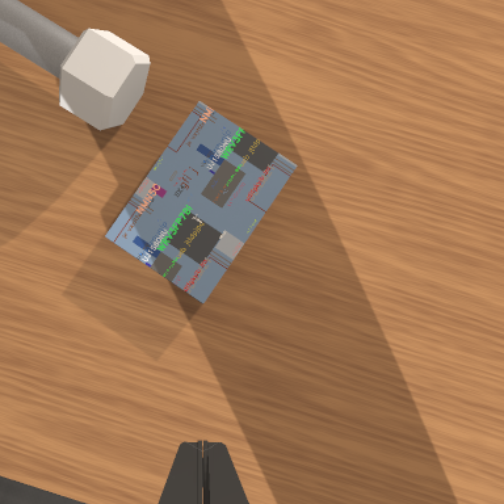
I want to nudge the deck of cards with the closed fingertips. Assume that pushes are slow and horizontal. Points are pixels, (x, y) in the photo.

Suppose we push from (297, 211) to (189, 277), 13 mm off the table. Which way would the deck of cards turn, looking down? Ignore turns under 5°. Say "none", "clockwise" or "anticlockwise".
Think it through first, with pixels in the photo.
In the photo, it goes mostly left.
The center of mass is at (201, 204).
The push's line passes below the center of mass.
Pushing left, below the center of mass, turns it clockwise.
Answer: clockwise
